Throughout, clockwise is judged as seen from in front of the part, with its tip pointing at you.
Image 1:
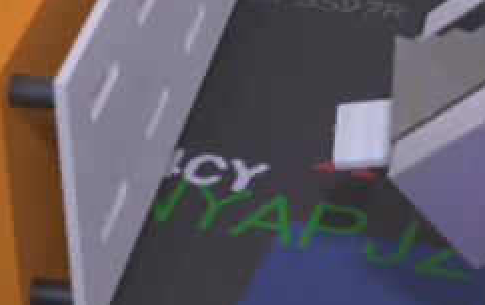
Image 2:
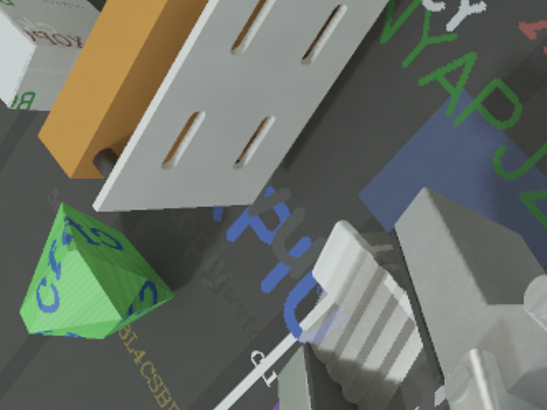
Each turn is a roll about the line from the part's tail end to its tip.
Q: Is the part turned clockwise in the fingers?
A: yes
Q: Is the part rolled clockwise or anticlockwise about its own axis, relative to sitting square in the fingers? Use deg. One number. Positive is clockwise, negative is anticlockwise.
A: 9
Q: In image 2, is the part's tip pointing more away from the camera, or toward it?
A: away
